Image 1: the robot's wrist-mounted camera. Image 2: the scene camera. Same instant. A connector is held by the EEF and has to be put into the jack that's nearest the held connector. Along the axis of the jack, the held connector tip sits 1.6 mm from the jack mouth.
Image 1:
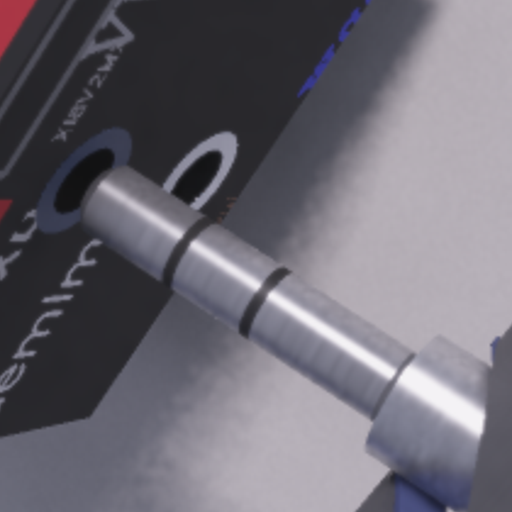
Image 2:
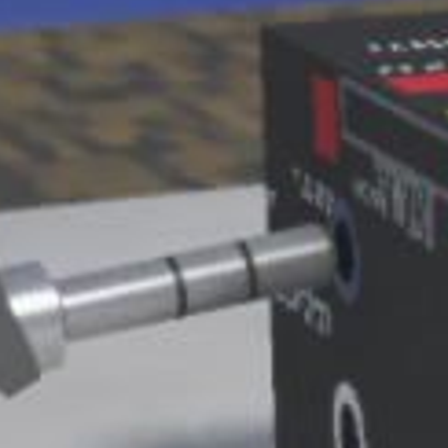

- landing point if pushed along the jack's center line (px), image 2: [344, 251]
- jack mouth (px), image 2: [344, 251]
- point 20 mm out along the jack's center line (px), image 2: [151, 270]
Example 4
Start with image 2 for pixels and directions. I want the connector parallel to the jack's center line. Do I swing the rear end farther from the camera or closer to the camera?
farther
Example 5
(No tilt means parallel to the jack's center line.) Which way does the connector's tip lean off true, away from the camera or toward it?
Away
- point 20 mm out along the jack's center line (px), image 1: [262, 334]
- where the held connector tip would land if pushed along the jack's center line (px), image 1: [83, 181]
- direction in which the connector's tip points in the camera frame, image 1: [-0.82, -0.52, 0.24]
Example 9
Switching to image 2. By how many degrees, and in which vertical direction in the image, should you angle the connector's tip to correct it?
6° down
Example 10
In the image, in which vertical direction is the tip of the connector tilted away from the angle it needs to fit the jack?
Up
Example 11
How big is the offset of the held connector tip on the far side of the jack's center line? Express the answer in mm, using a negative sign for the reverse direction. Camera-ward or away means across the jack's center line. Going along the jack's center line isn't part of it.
0.0
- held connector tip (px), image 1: [97, 192]
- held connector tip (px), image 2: [329, 252]
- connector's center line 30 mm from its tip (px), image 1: [404, 393]
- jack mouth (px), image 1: [84, 180]
